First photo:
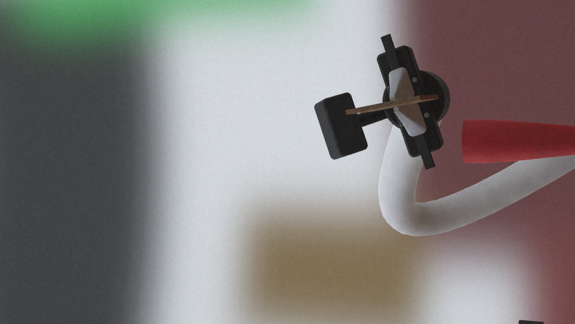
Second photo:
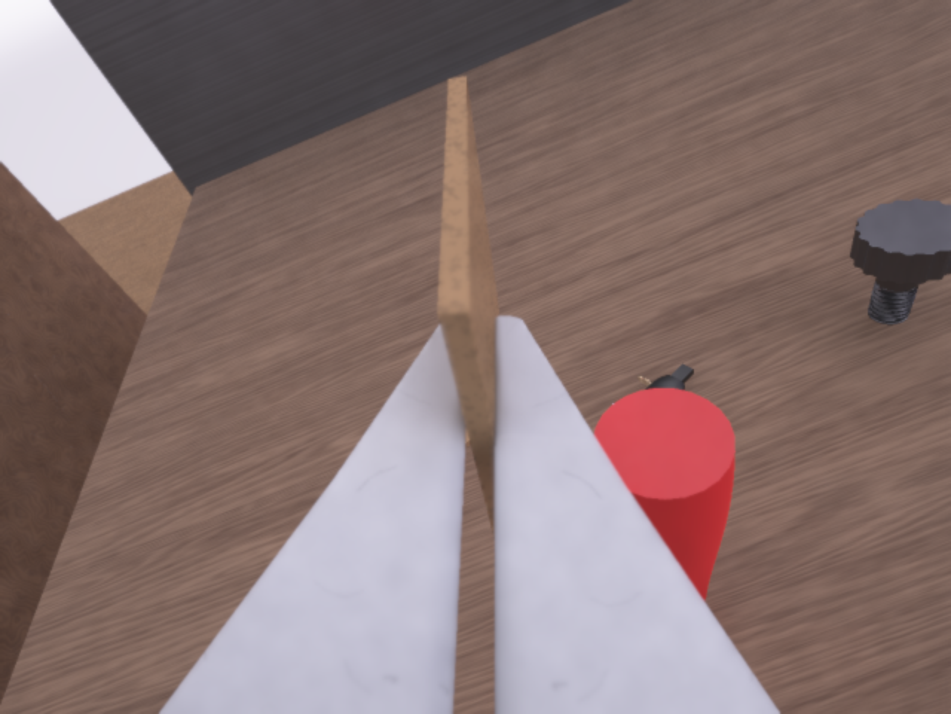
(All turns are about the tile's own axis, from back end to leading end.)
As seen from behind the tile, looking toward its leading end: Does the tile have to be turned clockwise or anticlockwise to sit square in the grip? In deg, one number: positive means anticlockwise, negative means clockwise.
-8
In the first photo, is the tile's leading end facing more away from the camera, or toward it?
Toward
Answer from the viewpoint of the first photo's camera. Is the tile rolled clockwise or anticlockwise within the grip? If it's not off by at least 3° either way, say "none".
Clockwise
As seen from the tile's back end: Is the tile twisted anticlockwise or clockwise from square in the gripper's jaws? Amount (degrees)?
8° anticlockwise
